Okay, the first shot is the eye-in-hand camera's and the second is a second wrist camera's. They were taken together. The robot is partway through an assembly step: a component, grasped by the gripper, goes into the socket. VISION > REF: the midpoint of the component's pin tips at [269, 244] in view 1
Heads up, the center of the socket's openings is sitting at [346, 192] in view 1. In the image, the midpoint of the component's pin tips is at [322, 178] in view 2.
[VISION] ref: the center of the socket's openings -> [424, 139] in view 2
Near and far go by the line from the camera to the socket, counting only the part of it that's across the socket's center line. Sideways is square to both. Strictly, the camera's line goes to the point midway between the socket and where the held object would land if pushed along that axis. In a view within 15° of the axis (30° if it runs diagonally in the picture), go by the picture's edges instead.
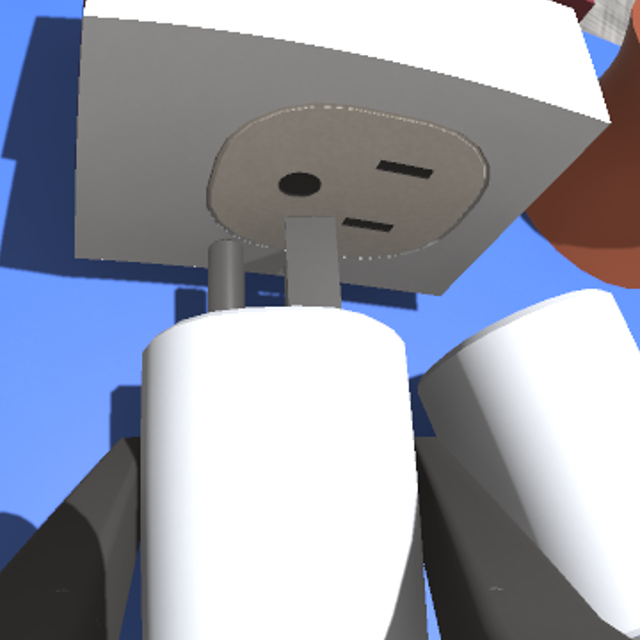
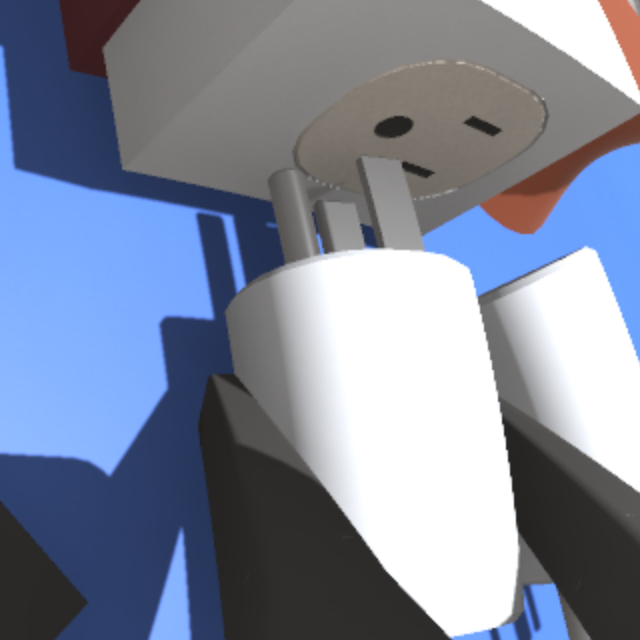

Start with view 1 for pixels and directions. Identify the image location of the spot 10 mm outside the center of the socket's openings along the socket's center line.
[350, 261]
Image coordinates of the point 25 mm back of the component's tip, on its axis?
[276, 420]
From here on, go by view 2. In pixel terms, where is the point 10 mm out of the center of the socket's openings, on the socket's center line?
[444, 210]
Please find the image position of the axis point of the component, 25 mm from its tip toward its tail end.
[362, 361]
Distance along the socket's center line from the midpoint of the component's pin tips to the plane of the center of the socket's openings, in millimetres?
0 mm
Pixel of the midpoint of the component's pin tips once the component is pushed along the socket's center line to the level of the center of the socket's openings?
[322, 175]
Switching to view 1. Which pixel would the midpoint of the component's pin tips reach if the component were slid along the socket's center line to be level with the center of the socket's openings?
[269, 241]
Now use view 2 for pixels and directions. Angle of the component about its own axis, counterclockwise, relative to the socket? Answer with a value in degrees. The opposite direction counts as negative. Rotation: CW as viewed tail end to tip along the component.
14
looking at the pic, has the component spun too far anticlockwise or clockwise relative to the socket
anticlockwise
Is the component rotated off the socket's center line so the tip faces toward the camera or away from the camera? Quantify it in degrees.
1° toward
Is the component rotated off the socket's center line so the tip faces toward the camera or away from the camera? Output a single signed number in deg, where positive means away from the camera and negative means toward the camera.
-1
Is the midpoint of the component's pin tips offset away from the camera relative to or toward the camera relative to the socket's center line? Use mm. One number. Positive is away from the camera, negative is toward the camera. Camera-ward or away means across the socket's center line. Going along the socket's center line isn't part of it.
3
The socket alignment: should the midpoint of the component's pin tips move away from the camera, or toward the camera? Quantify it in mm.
3 mm toward
